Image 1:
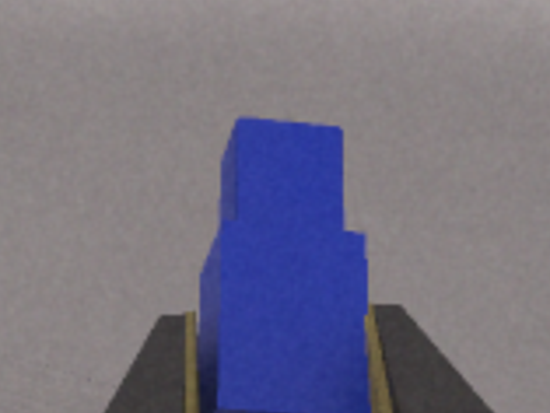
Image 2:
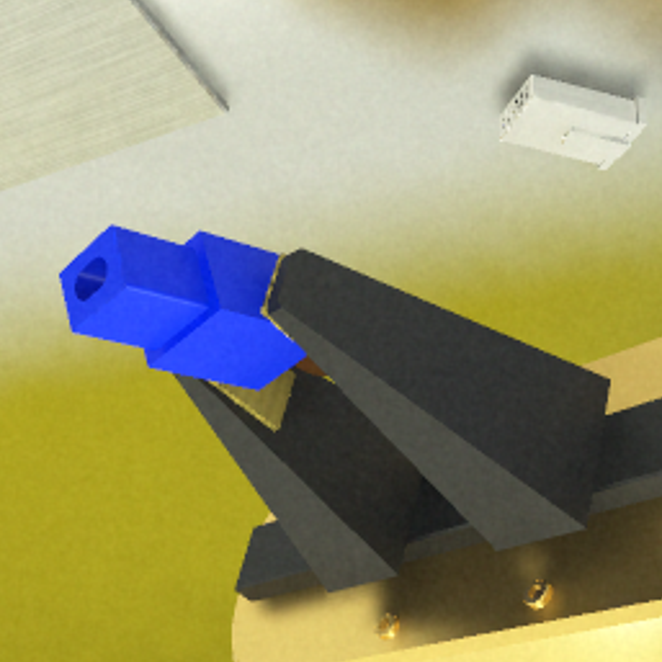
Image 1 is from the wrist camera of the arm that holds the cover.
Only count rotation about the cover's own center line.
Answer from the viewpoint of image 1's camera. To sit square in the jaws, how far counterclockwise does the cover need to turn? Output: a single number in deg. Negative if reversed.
13
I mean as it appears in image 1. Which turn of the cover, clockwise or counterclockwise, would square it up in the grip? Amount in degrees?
Counterclockwise, 13°
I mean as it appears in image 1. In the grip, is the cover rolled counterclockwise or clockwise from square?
Clockwise
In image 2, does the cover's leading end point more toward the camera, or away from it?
Toward
